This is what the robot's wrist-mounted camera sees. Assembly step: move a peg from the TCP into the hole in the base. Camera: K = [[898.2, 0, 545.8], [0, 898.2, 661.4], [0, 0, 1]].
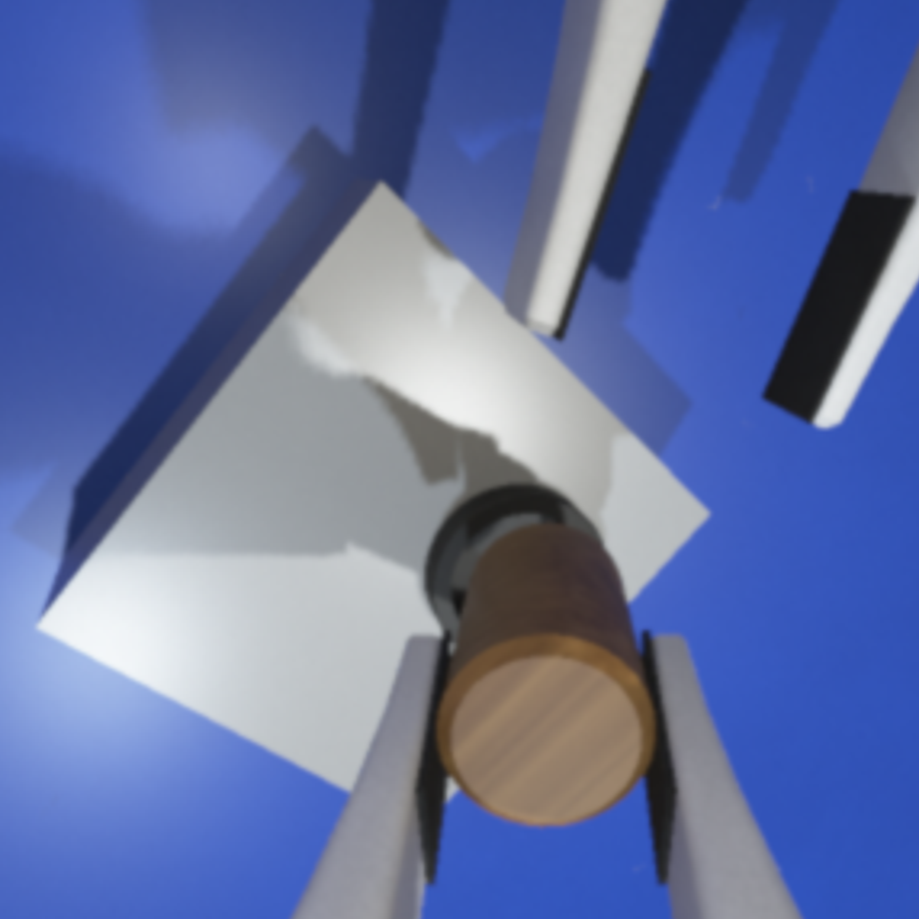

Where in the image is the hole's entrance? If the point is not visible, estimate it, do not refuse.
(522, 584)
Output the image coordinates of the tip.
(546, 595)
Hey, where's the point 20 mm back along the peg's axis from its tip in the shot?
(546, 645)
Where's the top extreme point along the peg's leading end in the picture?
(546, 530)
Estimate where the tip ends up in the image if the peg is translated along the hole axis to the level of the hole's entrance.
(523, 565)
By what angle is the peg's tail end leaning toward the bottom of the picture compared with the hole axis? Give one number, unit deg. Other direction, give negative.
-5
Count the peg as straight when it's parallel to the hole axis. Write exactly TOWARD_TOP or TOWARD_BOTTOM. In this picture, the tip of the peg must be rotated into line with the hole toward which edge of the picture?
TOWARD_TOP
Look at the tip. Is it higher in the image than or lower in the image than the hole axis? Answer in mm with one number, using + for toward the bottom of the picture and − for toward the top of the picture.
-3.4
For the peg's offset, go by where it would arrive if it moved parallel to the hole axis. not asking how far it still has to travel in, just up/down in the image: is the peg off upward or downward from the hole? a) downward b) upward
b
